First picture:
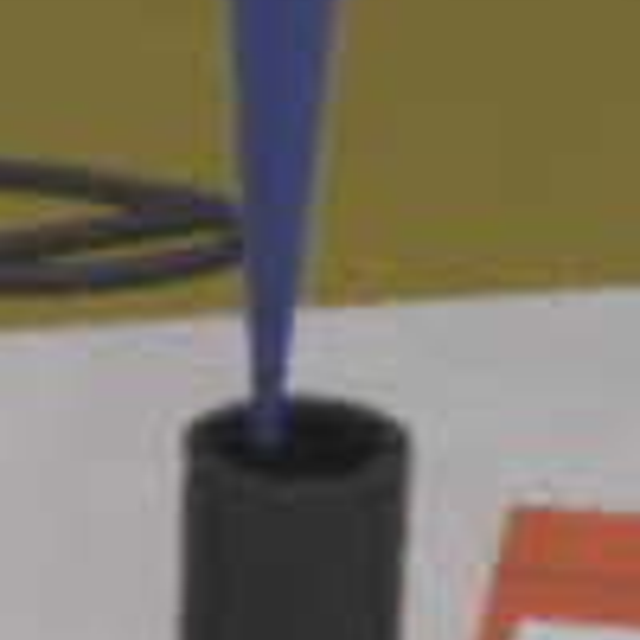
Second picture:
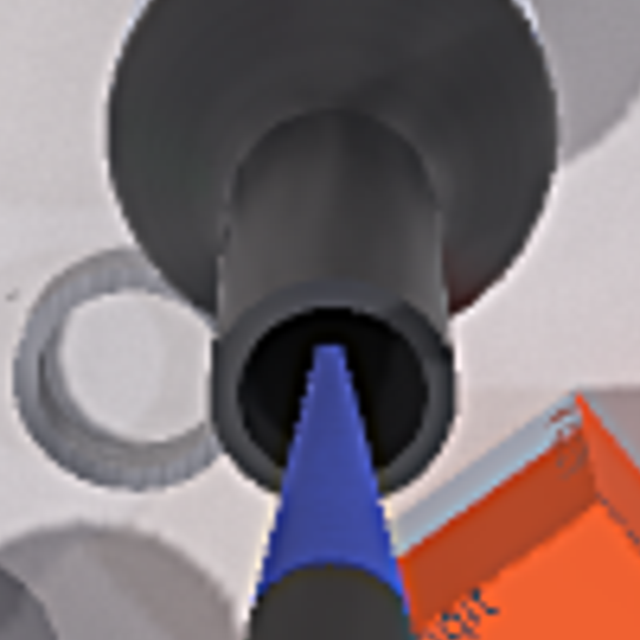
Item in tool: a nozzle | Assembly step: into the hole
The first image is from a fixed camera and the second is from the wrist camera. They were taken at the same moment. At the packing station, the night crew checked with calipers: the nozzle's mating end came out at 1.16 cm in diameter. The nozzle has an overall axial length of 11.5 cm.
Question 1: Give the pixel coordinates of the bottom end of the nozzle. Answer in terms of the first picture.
(266, 440)
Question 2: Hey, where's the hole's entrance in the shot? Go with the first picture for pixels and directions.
(297, 442)
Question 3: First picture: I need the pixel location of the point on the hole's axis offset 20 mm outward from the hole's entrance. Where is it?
(305, 248)
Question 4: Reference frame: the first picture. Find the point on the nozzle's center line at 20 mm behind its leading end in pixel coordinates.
(273, 245)
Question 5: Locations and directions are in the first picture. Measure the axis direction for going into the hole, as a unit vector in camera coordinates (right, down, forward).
[0.04, 0.84, 0.54]
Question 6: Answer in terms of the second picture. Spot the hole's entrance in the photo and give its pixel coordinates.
(332, 395)
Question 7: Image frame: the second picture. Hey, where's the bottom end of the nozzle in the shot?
(329, 356)
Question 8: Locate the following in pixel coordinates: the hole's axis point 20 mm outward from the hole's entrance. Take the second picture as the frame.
(332, 485)
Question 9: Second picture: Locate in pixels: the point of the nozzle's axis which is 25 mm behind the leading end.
(329, 468)
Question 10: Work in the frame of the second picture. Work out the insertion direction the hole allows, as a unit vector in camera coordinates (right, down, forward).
[0.00, -0.55, 0.84]
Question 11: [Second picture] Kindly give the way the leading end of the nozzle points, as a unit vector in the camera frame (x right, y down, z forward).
[0.00, -0.55, 0.84]
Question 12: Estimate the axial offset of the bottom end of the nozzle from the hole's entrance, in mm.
1.6
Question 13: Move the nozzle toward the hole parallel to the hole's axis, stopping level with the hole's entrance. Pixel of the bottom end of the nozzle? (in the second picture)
(329, 349)
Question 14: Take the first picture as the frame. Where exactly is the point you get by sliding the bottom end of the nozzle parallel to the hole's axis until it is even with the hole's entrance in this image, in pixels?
(265, 456)
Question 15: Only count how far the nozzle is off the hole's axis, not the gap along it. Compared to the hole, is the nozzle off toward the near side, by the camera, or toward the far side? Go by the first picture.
Toward the near side, 3.2 mm.
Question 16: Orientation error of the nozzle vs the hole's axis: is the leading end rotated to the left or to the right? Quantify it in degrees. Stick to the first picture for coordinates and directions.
0°
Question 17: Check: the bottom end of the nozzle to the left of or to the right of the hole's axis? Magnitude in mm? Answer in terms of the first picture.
3.0 mm left
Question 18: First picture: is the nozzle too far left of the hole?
yes
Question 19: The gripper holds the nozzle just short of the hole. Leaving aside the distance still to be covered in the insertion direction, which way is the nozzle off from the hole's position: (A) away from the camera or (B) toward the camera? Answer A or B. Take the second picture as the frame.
B
